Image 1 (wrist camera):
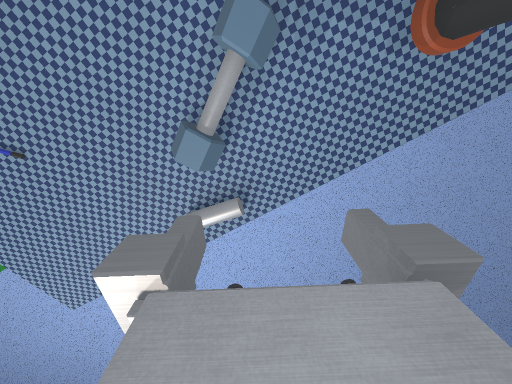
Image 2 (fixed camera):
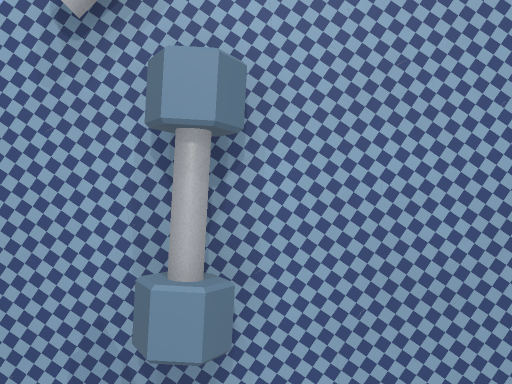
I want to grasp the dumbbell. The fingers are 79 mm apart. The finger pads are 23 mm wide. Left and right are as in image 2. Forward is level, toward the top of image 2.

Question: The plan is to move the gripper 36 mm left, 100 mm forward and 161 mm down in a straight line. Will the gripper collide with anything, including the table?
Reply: No.
